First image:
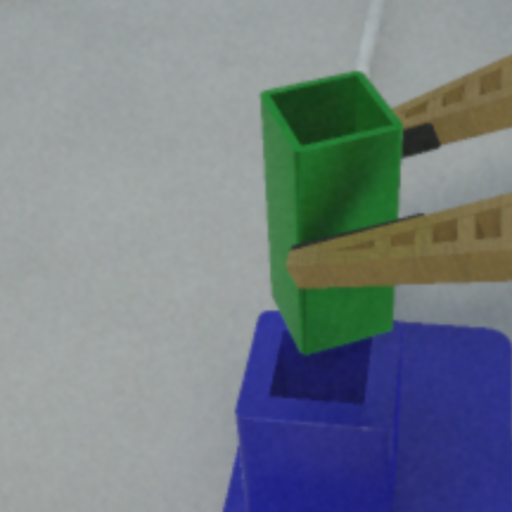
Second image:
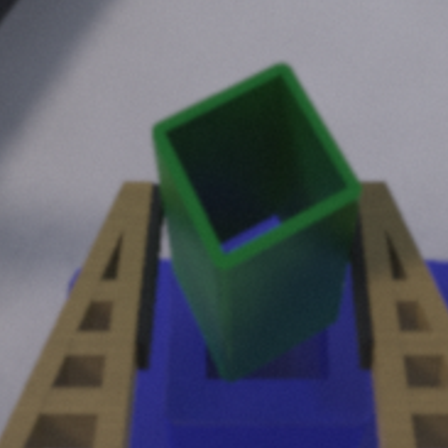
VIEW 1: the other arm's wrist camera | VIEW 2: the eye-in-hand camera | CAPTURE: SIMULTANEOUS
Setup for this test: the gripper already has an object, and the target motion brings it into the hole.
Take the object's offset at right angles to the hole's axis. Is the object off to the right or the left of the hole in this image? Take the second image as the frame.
The left

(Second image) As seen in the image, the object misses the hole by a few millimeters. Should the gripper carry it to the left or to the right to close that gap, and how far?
To the right, 2.3 mm

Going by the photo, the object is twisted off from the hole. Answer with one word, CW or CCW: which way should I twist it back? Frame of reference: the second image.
CW

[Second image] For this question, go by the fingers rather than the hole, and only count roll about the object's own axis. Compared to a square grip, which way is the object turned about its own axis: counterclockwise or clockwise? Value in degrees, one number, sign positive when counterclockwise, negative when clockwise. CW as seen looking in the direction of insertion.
28

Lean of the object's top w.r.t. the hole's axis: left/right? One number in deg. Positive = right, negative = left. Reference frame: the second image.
-1

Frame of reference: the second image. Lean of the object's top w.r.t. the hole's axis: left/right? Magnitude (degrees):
Left, 1 deg

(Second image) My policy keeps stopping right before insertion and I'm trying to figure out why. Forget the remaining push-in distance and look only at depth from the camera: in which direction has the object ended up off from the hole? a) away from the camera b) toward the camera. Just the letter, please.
b

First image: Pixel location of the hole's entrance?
[322, 365]

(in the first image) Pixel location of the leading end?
[331, 309]

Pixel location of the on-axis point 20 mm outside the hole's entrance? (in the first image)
[320, 298]

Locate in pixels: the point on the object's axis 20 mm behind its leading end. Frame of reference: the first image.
[330, 235]

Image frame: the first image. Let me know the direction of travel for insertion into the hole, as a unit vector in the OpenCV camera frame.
[0.03, 0.76, 0.65]

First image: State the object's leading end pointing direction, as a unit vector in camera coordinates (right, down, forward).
[0.02, 0.74, 0.67]

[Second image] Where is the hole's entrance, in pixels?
[266, 312]

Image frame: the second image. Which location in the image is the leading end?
[254, 289]

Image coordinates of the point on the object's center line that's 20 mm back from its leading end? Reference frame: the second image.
[254, 243]

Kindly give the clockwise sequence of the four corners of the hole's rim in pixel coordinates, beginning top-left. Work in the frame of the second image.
[208, 250], [324, 251], [329, 379], [205, 379]

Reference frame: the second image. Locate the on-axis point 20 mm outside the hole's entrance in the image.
[270, 271]

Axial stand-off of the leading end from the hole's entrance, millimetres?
19.5 mm

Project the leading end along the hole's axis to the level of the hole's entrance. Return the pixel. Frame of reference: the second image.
[252, 329]

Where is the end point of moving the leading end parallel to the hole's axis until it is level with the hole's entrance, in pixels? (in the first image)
[332, 374]
